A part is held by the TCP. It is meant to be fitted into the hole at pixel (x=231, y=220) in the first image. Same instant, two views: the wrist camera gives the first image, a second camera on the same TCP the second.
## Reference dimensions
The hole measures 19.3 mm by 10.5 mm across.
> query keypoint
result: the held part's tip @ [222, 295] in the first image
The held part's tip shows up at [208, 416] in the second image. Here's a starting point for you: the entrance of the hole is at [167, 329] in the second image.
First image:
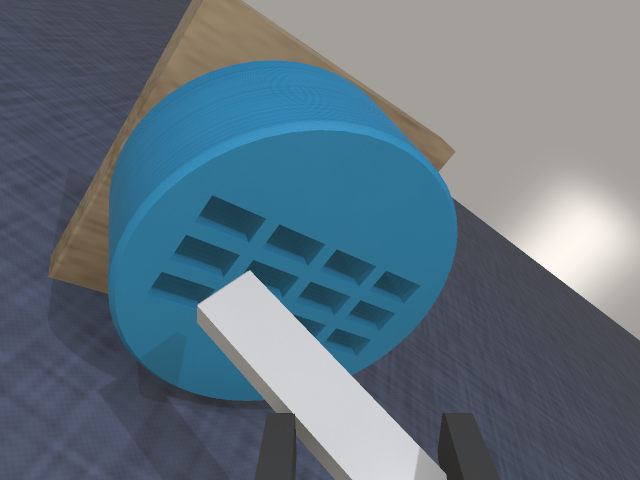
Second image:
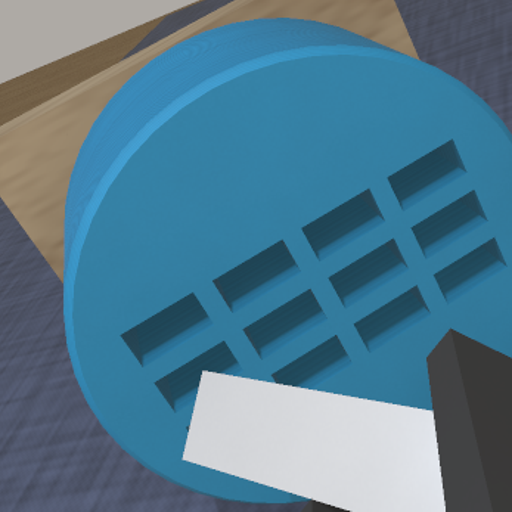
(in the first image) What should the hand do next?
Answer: Tilt the part's rear end 26 deg left and 24 deg toward the camera, pivoting on its tip. Turn it 35 deg clockwise, as seen from its rear end. Shift the part 8 mm right and 9 mm toward the camera. Then push it straight in.
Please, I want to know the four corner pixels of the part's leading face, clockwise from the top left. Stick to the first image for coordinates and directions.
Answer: [197, 304], [247, 271], [245, 286], [197, 319]
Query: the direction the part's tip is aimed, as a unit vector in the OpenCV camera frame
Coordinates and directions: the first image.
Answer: [-0.69, -0.65, 0.31]
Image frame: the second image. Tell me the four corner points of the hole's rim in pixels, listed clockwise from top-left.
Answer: [120, 335], [193, 292], [214, 324], [143, 367]
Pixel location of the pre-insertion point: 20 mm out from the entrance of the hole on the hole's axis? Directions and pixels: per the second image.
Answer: [178, 374]
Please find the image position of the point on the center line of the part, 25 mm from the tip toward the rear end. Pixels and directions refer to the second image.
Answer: [287, 435]
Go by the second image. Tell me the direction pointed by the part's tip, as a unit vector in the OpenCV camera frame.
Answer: [-0.73, 0.07, 0.68]
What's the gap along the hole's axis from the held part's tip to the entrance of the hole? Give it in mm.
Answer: 21 mm
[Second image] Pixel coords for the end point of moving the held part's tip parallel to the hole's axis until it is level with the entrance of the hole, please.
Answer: [194, 365]
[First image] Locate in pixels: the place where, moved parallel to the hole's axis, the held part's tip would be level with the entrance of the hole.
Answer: [212, 249]
